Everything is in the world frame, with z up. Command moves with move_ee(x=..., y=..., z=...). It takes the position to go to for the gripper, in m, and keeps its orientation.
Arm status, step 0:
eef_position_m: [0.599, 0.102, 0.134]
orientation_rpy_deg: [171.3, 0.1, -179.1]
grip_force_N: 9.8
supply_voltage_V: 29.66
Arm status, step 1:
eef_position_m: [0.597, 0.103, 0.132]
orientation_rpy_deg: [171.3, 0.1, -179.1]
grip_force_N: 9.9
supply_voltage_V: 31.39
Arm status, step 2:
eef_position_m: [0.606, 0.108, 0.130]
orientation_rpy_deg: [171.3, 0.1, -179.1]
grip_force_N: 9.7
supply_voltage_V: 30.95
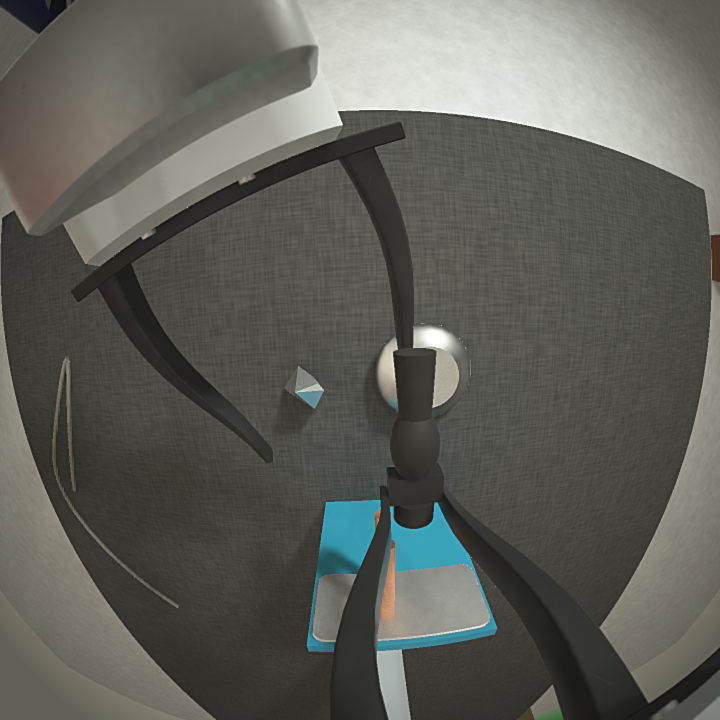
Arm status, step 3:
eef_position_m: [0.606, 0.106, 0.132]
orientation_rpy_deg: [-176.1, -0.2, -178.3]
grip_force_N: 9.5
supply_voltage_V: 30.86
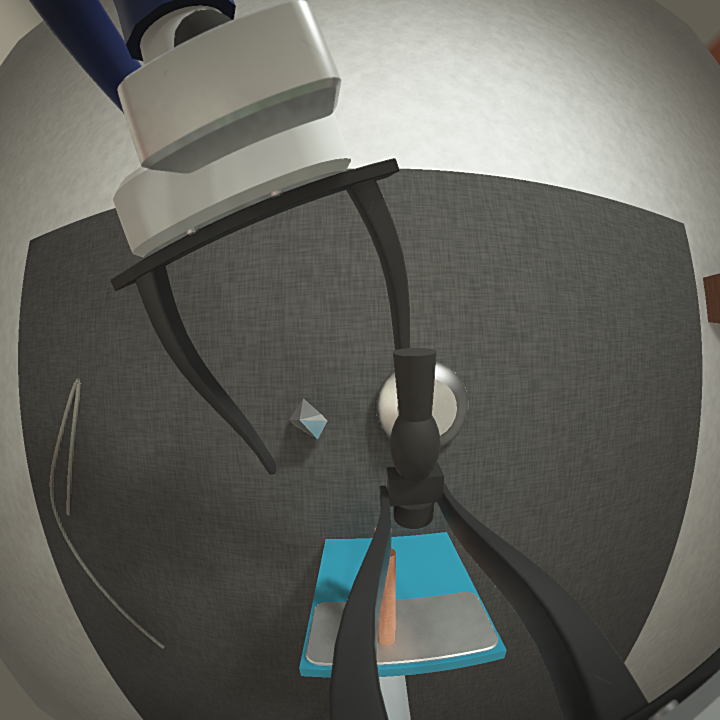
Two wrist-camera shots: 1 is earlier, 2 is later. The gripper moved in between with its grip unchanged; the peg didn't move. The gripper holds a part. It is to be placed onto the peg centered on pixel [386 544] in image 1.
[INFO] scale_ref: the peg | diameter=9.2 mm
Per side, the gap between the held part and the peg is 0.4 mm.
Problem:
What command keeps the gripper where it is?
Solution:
move_ee(x=0.606, y=0.106, z=0.132)
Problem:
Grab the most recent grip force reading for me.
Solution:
9.5 N
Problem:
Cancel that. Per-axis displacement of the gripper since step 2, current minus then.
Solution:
[0.000, -0.002, 0.002]
